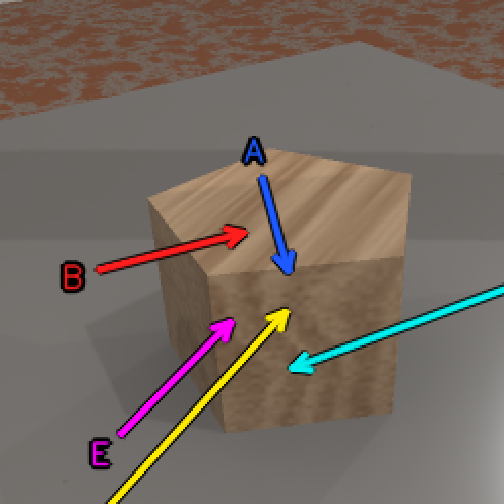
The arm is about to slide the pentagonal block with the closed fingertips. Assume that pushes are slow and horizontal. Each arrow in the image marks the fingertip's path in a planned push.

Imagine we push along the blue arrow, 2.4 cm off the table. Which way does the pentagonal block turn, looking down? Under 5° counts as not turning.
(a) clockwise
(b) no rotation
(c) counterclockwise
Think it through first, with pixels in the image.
The push goes from (262, 178) to (288, 270).
In the image, it goes mostly down.
The center of mass is at (290, 284). Projected to the push's height, it's at (290, 278).
The push's line passes through the center of mass.
Pushing down, through the center of mass, slides it with almost no turn.
Answer: b
